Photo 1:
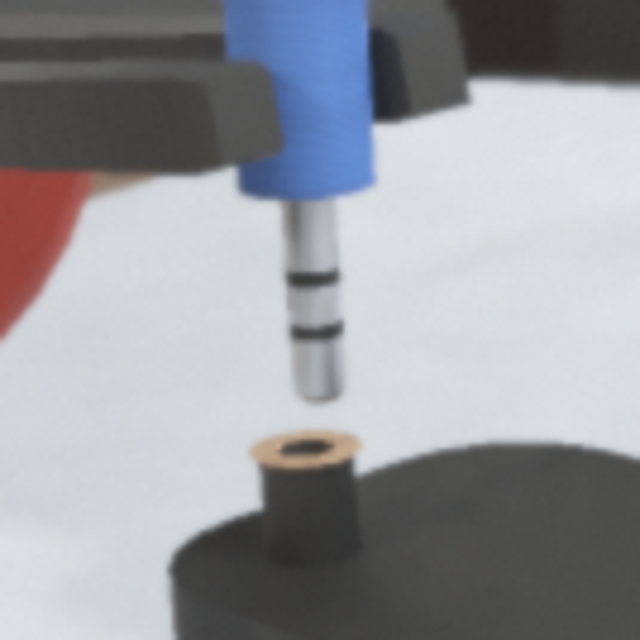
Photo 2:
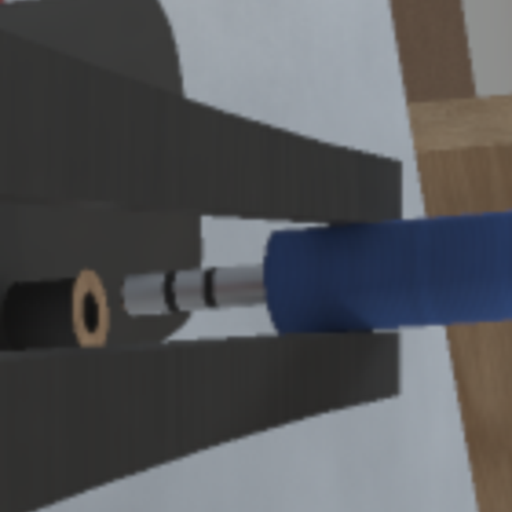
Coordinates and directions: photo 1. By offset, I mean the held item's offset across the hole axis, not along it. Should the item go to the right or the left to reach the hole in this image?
The left

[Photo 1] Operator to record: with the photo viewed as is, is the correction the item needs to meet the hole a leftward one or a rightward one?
Leftward

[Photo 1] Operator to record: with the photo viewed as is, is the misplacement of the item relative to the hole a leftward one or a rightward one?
Rightward
